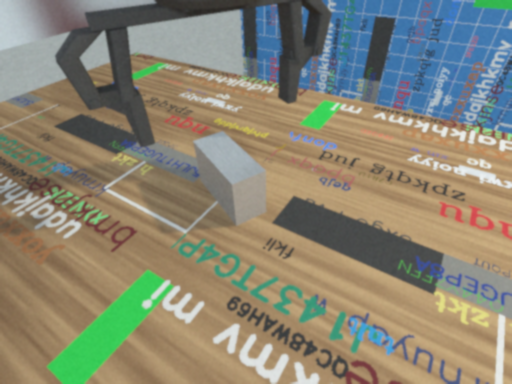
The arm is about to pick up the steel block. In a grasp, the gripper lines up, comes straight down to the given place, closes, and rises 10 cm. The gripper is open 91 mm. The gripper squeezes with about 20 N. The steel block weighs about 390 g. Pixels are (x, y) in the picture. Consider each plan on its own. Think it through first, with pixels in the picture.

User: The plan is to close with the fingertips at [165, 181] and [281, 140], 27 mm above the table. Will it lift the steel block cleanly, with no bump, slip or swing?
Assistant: Way in: clear.
The fingers overlap it by 10 mm from their tips.
Width at the pads: 23 mm
Once gripped, the pads press on it head-on.
Weight: about 390 g
Center of mass: [229, 176], 7 mm horizontally from the middle of where it's gripped
The pads can hold that.
Answer: Yes.

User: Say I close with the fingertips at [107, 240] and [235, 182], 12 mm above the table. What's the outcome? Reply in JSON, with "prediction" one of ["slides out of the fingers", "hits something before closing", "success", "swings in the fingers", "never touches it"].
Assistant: Way in: a finger hits the steel block at [246, 154].
Answer: {"prediction": "hits something before closing"}

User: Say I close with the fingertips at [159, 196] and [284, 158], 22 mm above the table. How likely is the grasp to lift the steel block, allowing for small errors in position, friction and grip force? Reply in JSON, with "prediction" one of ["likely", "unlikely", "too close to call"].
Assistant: Way in: clear.
The fingers overlap it by 14 mm from their tips.
Width at the pads: 24 mm
Once gripped, the pads press on it head-on.
Weight: about 390 g
Center of mass: [229, 176], 4 mm horizontally from the middle of where it's gripped
The pads can hold that.
Answer: {"prediction": "likely"}

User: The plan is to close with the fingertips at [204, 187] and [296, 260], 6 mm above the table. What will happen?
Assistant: Way in: a finger hits the steel block at [198, 146].
Answer: A finger hits the steel block on the way in.

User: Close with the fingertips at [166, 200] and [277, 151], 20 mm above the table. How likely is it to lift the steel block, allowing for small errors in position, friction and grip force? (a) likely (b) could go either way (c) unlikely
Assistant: Way in: clear.
The fingers overlap it by 17 mm from their tips.
Width at the pads: 23 mm
Once gripped, the pads press on it head-on.
Weight: about 390 g
Center of mass: [229, 176], 2 mm horizontally from the middle of where it's gripped
The pads can hold that.
Answer: a

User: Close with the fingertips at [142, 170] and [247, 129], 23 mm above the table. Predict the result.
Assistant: Way in: clear.
Between the pads: nothing. They close 4 mm to the side of it.
Answer: The fingers miss it, and close on air.

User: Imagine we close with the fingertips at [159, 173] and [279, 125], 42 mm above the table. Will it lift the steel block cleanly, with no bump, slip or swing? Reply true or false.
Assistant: Way in: clear.
Between the pads: nothing. They close 6 mm short of it.
Answer: false
